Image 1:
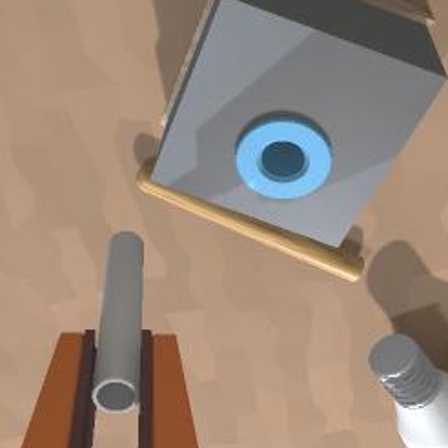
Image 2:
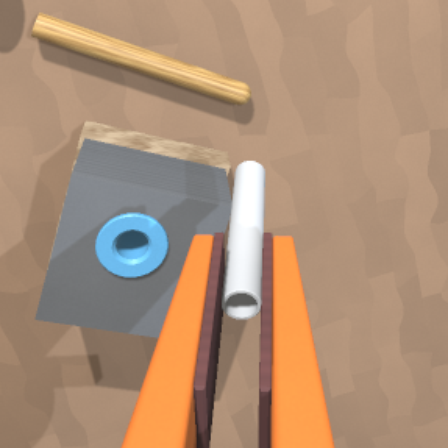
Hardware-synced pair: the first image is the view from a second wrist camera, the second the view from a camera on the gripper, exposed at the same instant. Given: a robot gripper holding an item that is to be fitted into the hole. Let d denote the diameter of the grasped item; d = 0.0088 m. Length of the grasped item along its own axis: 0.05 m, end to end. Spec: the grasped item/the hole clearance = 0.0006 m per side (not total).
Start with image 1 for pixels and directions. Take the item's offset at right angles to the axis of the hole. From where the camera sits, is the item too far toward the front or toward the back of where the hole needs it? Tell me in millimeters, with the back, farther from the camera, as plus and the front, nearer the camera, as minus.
+29 mm
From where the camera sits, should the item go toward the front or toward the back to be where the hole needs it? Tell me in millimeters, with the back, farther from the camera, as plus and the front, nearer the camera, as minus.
-29 mm
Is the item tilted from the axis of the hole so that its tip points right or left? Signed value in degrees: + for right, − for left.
-8
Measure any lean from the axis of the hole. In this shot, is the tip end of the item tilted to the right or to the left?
It's tilted to the left.
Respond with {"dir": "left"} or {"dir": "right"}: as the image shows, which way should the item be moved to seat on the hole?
{"dir": "right"}
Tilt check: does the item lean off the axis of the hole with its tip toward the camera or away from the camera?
away
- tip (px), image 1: (126, 246)
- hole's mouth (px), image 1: (282, 161)
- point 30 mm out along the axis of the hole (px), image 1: (281, 248)
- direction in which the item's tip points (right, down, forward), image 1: [0.01, -0.41, 0.91]
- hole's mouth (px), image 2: (132, 247)
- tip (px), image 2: (250, 173)
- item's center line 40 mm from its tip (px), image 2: (243, 272)
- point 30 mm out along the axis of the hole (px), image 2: (124, 311)
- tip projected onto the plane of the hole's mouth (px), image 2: (247, 164)
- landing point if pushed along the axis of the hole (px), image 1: (131, 229)
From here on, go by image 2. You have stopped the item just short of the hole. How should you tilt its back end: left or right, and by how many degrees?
Right, 10°
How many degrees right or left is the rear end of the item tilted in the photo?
10° left.
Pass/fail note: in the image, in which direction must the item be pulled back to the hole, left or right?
Left
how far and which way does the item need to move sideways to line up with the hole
36 mm left
